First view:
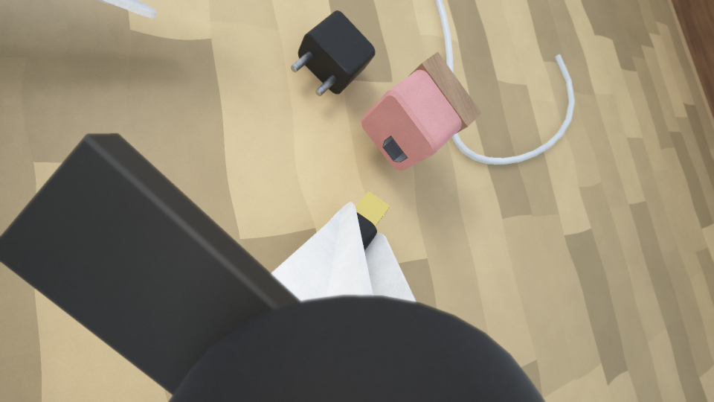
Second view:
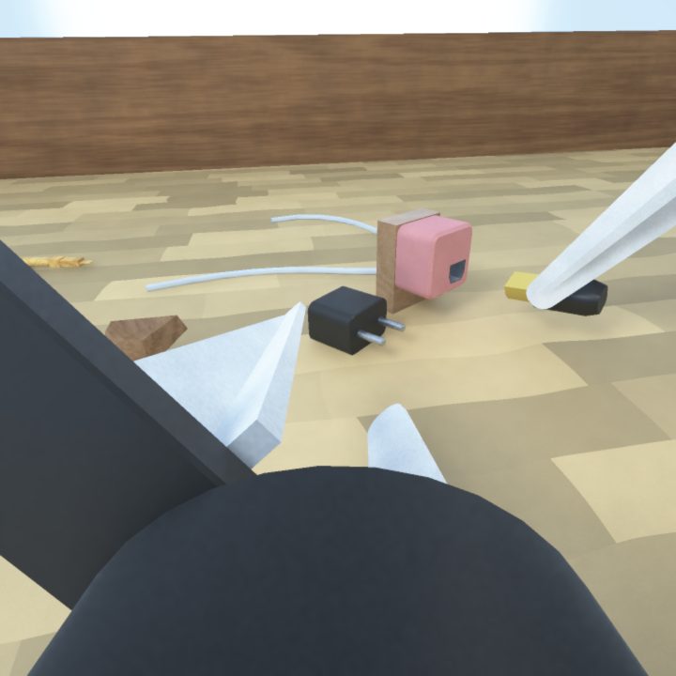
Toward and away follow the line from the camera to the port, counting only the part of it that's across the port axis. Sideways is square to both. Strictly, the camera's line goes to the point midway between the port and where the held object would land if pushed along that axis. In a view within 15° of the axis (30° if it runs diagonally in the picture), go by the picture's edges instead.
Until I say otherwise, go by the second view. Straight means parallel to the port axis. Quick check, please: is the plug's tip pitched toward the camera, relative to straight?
Yes
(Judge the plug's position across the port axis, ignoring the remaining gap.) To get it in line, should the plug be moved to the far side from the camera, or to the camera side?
To the camera side, 17 mm.
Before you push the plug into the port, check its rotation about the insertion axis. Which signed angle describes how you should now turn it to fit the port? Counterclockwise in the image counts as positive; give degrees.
-21°
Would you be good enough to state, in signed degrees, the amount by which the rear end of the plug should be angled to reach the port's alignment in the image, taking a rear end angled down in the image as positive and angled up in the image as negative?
+9°
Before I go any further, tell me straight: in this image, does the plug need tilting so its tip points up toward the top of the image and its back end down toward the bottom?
Yes
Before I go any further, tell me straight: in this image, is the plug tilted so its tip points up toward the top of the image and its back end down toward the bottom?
No
